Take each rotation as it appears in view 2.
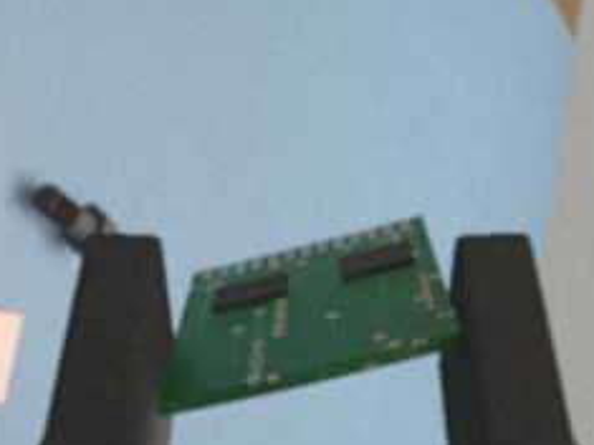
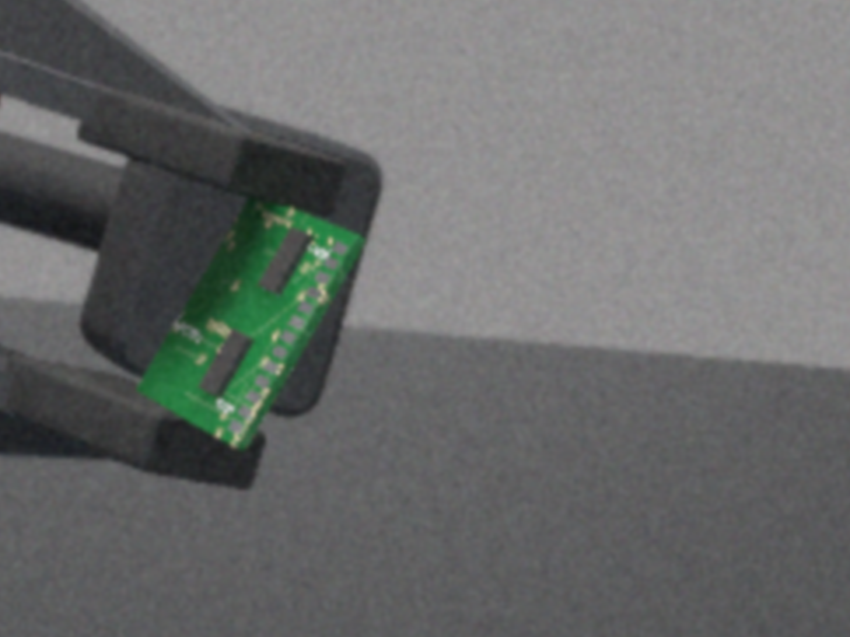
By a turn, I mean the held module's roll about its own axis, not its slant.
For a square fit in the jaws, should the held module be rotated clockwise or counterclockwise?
counterclockwise
